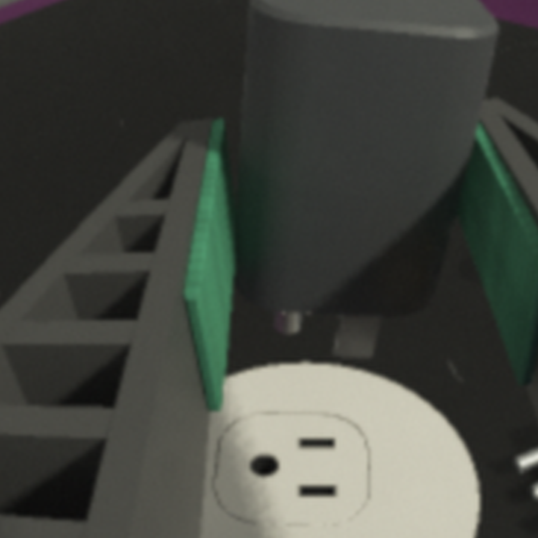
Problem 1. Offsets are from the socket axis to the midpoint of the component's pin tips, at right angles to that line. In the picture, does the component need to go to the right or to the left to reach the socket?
It needs to go to the left.

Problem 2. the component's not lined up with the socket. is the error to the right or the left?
to the right

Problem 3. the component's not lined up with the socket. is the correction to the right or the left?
to the left

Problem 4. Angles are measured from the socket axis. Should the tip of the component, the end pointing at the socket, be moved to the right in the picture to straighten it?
Yes

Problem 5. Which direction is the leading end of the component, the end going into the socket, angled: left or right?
left
